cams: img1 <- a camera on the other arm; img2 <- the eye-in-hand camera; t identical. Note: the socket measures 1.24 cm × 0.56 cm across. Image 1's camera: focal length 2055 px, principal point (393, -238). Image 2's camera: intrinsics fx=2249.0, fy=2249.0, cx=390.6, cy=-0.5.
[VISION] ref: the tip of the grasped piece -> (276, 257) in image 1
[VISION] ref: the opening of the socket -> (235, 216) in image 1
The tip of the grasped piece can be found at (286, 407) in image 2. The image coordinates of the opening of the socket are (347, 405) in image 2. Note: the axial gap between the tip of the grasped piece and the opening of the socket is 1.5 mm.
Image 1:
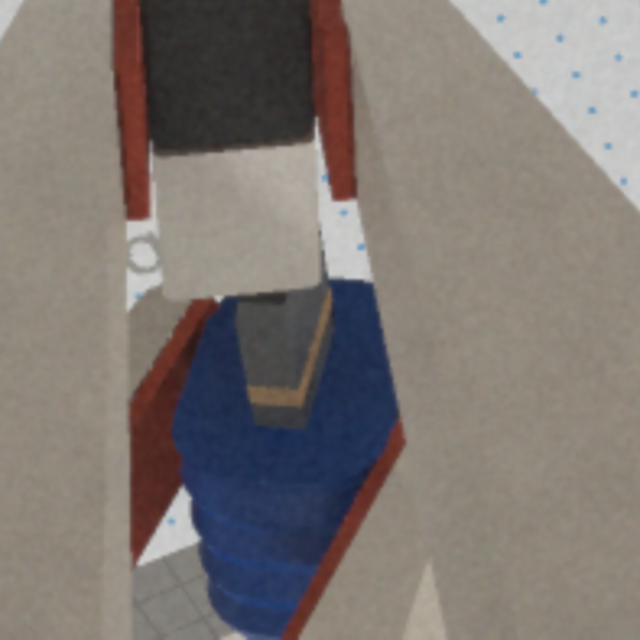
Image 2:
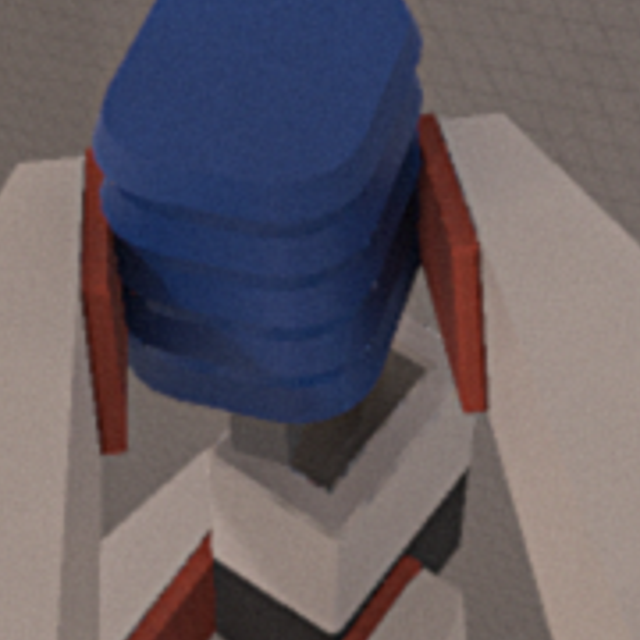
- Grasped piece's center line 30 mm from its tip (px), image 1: (321, 520)
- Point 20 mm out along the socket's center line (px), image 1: (247, 407)
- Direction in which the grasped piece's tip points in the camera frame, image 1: [-0.10, -0.86, -0.51]
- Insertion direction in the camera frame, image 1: [-0.01, -0.89, -0.46]
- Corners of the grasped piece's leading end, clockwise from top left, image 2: (283, 351), (330, 361), (289, 465), (240, 454)
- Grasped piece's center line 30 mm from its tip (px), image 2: (262, 102)
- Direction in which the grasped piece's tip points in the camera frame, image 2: [0.02, 0.75, 0.66]
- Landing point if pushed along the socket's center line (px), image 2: (286, 418)
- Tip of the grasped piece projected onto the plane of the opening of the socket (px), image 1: (275, 242)

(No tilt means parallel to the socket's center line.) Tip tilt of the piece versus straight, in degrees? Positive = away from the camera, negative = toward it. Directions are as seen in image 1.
-3°

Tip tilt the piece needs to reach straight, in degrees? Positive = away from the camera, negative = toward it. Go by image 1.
+3°

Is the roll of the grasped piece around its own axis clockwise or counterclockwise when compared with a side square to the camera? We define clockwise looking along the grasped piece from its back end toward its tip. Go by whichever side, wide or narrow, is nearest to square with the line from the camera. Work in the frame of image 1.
Counterclockwise

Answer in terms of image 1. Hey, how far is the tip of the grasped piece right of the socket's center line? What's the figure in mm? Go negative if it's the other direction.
3.0

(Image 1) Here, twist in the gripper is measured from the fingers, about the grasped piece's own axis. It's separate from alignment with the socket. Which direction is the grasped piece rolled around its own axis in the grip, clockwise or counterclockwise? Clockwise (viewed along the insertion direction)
Clockwise

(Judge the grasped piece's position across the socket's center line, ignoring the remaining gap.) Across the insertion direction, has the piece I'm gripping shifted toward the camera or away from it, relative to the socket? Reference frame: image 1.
It has shifted toward the camera.

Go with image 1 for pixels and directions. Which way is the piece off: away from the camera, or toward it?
toward

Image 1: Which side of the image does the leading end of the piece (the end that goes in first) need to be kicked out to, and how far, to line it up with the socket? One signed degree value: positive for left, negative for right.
-5°

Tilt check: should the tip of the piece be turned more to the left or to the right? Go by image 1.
right

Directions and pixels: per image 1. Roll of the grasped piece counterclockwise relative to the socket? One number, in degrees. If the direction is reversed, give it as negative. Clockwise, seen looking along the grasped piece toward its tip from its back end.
19

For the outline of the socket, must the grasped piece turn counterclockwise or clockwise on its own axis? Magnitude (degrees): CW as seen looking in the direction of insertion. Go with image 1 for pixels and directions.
Clockwise, 19°

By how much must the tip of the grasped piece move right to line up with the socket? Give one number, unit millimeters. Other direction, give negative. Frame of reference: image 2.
4.3

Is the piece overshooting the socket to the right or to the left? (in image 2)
left
